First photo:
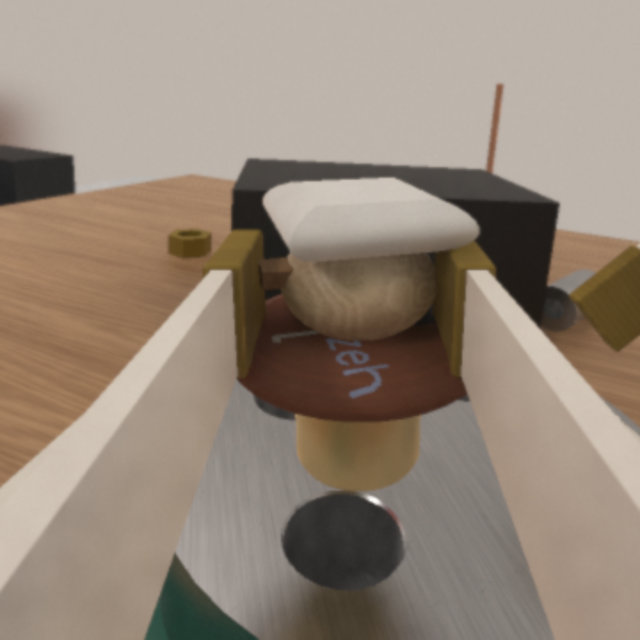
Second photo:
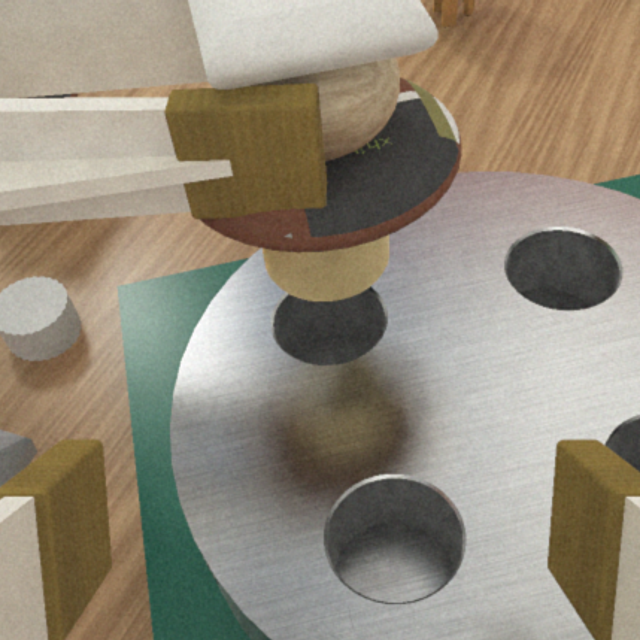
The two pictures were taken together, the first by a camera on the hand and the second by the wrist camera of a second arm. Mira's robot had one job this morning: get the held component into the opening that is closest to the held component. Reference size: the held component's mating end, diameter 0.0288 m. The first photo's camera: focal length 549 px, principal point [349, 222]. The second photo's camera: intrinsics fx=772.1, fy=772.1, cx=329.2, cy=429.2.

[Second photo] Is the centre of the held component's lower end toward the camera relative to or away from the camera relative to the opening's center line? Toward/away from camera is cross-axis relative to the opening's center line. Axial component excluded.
toward

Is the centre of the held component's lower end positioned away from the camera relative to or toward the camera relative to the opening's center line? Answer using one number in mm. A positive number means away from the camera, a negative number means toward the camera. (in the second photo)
-2.1

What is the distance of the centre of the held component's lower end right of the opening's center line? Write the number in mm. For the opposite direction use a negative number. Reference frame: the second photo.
1.1

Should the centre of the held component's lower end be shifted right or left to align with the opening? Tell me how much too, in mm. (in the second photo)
left, 1.1 mm

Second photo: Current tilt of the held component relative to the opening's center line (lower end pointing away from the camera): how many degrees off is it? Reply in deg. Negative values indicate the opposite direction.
-3.6
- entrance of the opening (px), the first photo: [343, 534]
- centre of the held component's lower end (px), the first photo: [358, 449]
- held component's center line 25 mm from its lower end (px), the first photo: [358, 352]
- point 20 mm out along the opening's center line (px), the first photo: [349, 463]
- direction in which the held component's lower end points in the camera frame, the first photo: [0.00, 0.97, 0.25]
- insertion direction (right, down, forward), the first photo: [-0.06, 0.97, 0.24]
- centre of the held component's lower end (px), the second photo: [327, 259]
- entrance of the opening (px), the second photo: [328, 318]
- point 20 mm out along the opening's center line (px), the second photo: [322, 262]
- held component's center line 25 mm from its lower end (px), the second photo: [317, 166]
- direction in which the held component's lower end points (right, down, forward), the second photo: [0.07, 0.59, 0.80]
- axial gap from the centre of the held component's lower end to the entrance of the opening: 22.9 mm
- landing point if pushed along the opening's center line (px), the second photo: [333, 324]
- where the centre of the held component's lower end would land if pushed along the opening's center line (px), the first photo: [351, 530]
